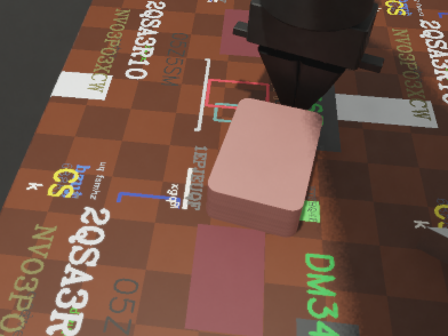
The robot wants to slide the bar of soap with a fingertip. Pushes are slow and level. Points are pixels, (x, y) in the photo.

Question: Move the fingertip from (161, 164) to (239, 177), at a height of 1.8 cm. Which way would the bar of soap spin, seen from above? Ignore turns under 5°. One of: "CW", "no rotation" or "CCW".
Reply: CCW
